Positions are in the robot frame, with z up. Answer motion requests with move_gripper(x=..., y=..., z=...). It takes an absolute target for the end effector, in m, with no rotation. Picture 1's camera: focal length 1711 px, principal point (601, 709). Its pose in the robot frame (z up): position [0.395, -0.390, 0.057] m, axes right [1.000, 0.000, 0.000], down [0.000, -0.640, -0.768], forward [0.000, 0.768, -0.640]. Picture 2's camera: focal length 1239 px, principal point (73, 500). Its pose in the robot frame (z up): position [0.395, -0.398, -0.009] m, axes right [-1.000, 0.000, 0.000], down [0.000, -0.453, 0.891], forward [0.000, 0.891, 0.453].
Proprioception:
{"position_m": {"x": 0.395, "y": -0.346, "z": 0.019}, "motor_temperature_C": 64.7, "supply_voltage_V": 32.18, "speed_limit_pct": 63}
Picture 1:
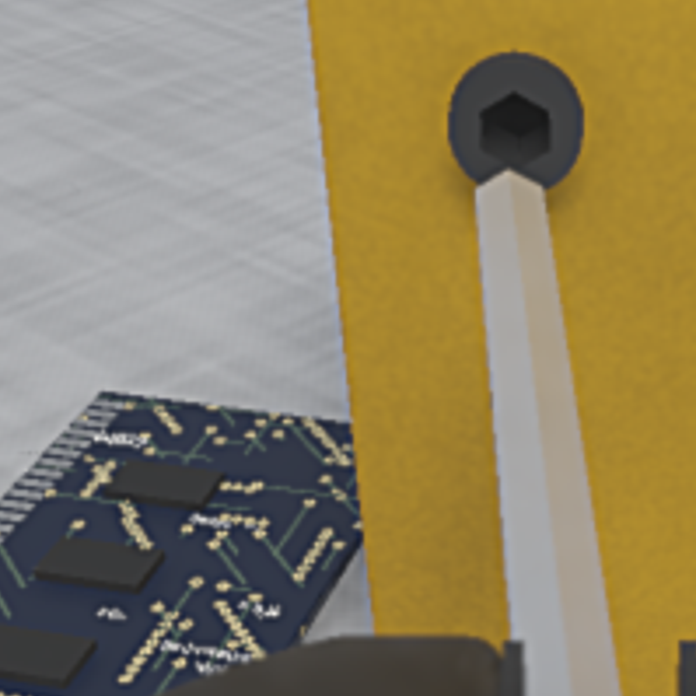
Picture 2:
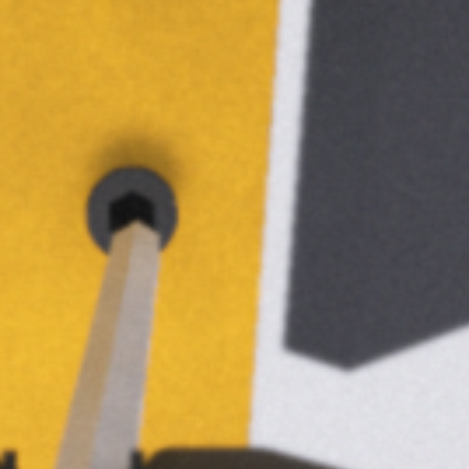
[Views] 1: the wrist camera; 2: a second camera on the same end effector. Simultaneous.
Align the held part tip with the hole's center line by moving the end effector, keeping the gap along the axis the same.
move_gripper(x=0.395, y=-0.346, z=0.019)

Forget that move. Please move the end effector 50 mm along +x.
move_gripper(x=0.445, y=-0.346, z=0.019)

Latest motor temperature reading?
64.7 C
